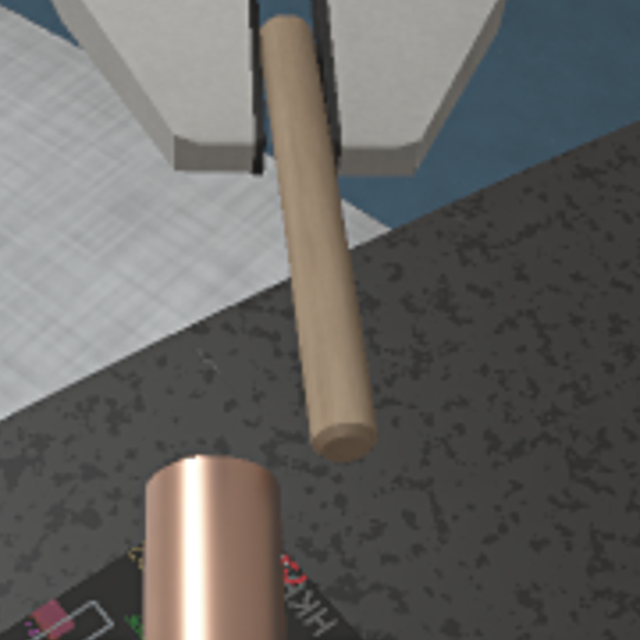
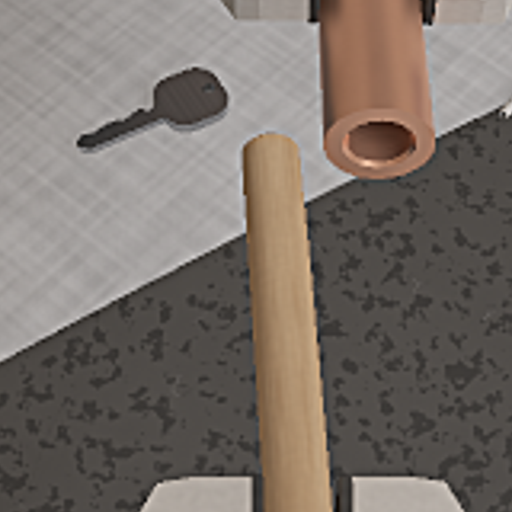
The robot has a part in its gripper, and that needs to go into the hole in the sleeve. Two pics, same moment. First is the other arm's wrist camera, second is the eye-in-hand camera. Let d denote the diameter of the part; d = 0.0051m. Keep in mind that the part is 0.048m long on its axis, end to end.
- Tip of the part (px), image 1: (346, 449)
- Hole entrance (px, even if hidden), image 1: (213, 493)
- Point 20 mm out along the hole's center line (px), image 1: (210, 290)
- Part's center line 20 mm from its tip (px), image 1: (318, 250)
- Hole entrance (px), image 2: (379, 144)
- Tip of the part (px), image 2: (269, 146)
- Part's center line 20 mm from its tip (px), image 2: (285, 339)
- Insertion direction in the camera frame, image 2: [0.01, -0.92, 0.39]
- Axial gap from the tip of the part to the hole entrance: 2.4 mm
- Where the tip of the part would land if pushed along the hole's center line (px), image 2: (269, 125)
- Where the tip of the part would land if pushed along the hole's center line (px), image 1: (347, 475)
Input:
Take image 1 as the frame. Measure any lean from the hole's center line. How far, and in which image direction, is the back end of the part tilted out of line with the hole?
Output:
3° to the left
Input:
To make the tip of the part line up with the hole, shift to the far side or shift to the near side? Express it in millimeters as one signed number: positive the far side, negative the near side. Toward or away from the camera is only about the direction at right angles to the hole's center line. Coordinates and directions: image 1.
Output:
1.8
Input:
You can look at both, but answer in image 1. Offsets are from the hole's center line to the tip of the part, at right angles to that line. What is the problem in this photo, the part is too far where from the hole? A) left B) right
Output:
B
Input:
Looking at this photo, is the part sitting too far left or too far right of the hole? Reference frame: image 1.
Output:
It's sitting too far right.
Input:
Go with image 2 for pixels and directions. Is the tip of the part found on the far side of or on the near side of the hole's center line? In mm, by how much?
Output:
3.2 mm to the near side
